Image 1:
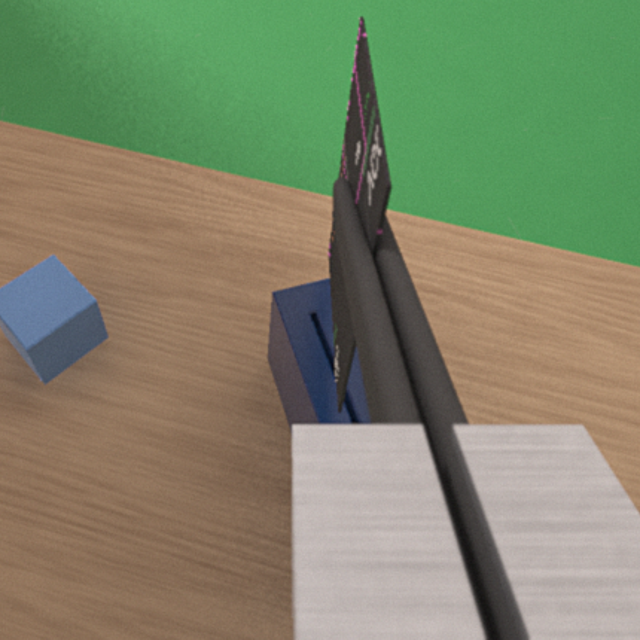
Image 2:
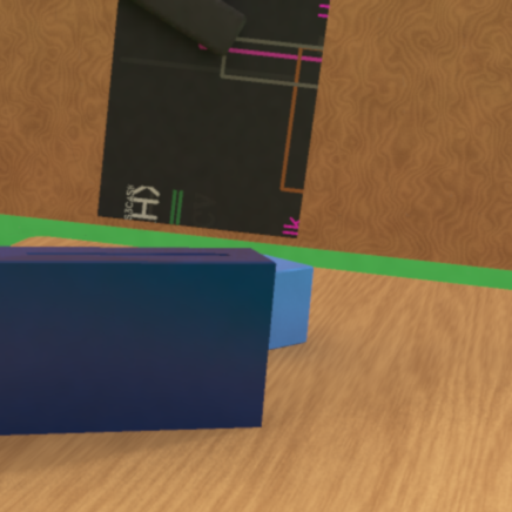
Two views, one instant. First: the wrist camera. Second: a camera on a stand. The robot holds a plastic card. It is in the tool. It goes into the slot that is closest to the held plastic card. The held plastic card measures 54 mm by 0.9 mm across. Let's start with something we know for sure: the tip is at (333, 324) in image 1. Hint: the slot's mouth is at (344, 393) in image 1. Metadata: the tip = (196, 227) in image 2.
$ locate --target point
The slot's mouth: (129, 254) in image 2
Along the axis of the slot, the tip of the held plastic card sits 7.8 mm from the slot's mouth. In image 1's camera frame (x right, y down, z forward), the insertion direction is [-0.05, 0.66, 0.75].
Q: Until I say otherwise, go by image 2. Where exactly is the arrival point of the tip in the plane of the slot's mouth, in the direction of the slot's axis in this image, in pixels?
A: (194, 256)
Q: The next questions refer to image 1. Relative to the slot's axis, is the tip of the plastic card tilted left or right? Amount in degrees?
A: 2 degrees right
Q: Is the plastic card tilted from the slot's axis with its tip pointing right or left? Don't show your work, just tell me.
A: right
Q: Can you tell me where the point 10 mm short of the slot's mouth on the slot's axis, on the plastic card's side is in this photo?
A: (349, 377)
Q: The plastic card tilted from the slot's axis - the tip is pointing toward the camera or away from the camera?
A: toward
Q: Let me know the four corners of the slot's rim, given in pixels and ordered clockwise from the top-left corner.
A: (310, 313), (316, 312), (386, 488), (379, 490)
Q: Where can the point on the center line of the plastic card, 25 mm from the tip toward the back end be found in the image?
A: (342, 274)
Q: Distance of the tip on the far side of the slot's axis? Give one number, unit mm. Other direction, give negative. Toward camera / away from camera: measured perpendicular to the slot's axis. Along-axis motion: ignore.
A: +15.9
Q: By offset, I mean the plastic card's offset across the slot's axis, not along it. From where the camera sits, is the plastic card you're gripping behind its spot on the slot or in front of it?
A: Behind
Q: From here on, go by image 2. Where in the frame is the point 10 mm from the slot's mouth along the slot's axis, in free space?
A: (132, 217)
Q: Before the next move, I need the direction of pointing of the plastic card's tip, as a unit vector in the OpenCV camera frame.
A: [-0.11, 0.95, 0.29]
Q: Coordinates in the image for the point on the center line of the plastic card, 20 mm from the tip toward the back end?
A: (205, 152)
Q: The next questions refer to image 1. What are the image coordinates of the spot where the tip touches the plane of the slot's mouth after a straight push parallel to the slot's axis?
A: (331, 337)
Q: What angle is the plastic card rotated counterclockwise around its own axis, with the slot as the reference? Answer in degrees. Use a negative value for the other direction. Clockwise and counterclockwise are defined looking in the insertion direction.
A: -18
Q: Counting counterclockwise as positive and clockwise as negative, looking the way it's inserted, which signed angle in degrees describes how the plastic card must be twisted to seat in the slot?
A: 18°
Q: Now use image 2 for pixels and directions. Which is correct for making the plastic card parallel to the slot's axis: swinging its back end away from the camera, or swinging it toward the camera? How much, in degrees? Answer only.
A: 1 degree toward
